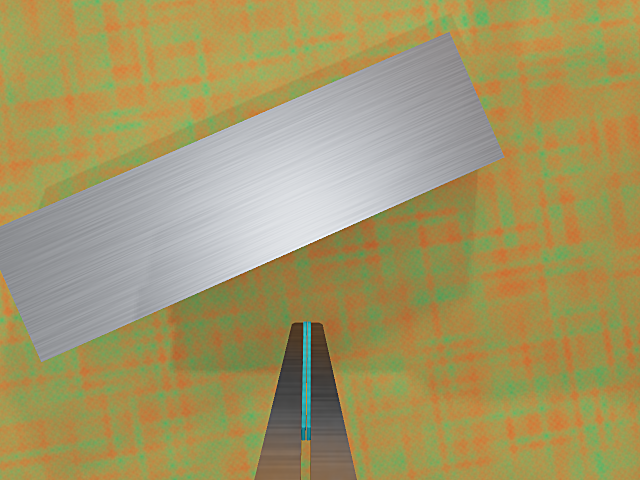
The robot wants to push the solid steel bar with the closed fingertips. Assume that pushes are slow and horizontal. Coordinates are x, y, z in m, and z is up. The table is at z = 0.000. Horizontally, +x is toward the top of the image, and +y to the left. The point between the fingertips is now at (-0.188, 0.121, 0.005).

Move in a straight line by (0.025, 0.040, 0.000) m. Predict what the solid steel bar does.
It slides, and turns clockwise by about 15° (seen from above).

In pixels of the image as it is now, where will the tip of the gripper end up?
(168, 242)
